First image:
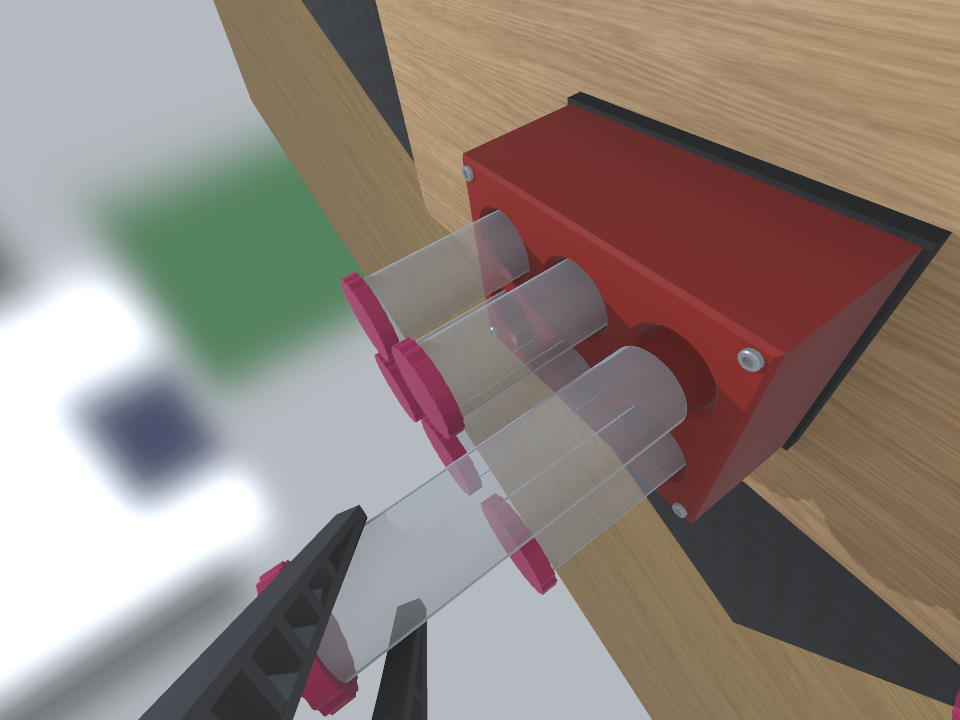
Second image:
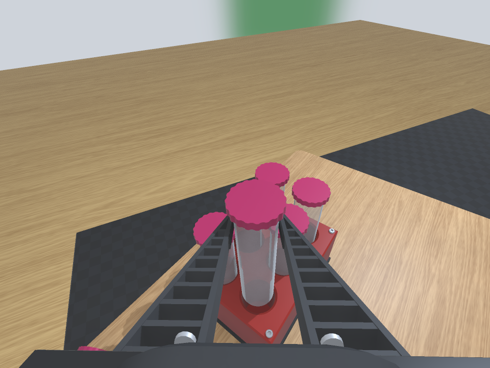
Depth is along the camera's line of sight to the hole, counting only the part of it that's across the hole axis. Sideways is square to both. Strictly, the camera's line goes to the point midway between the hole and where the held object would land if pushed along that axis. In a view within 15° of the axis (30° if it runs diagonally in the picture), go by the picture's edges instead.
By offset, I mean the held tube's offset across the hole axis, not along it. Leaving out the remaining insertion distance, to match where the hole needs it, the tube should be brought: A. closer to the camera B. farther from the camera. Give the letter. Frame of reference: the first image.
A

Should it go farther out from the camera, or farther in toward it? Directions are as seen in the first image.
Farther in toward the camera, 1.0 mm.
